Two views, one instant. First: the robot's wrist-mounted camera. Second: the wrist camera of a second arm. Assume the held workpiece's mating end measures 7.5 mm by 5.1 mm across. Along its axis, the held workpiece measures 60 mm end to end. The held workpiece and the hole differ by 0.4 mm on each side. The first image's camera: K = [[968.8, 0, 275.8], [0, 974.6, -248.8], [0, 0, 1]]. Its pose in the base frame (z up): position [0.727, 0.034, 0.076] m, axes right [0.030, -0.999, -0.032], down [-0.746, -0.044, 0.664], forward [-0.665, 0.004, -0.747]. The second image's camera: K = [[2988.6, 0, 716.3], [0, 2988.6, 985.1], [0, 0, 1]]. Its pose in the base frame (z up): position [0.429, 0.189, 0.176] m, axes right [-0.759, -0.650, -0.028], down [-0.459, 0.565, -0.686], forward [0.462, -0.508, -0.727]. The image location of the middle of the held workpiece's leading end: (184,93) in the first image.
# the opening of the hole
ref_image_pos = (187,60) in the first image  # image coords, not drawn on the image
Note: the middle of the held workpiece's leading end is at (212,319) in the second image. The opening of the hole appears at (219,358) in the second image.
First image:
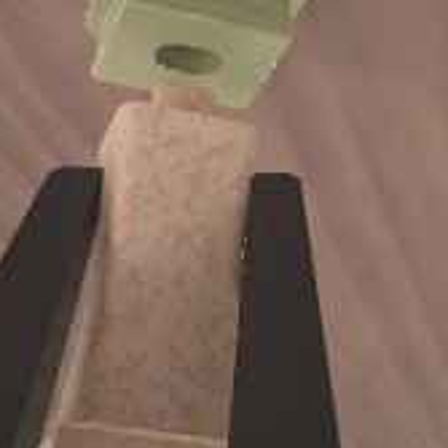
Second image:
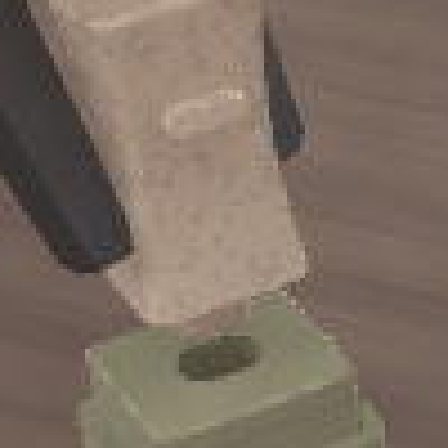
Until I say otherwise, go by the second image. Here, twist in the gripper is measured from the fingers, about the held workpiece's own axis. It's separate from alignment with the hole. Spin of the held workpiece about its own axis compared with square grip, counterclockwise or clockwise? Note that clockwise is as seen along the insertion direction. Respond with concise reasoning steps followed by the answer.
Across its tip, its midline runs from (175,331) to (248,306)
Square in the fingers, that would run from (183,337) to (240,300)
So it's rolled about 20° clockwise
So: Clockwise
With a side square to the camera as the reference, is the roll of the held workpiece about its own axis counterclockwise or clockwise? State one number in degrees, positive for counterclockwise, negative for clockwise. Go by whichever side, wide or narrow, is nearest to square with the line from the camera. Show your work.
Across its tip, its midline runs from (175,331) to (248,306)
Square to the camera, that would run from (172,324) to (252,313)
So it's rolled about 19° counterclockwise
So: 19
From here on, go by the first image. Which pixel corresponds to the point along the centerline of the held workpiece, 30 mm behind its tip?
(151,392)
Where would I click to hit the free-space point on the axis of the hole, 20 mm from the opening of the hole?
(168,233)
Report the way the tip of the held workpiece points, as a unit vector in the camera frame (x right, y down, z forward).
[0.03, -0.66, 0.75]
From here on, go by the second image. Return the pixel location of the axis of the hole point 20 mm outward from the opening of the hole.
(185,169)
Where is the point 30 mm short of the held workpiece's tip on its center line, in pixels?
(159,22)
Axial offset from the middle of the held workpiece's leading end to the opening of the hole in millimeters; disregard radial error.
4.3 mm
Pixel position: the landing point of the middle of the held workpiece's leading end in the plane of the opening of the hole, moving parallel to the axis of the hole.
(219,358)
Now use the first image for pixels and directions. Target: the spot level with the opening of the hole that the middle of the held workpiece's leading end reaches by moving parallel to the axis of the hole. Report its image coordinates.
(187,60)
